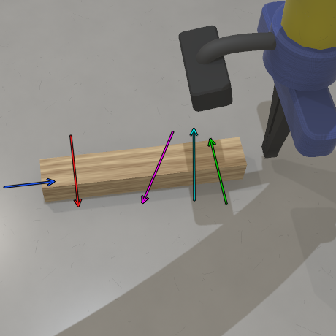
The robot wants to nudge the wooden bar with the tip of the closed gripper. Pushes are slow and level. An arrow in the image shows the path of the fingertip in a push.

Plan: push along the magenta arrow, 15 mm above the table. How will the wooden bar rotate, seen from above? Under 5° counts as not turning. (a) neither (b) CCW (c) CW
c
